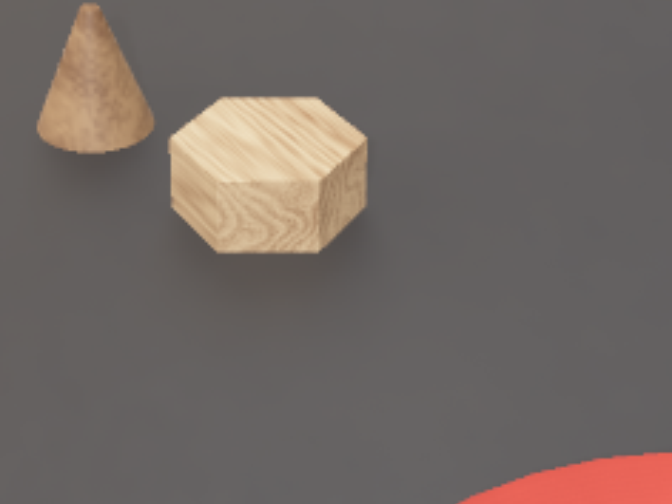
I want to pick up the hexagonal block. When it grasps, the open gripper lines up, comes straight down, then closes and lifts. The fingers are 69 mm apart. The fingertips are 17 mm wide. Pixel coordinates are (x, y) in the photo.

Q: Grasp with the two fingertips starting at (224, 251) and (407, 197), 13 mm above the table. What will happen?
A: It slips out as the fingers close.
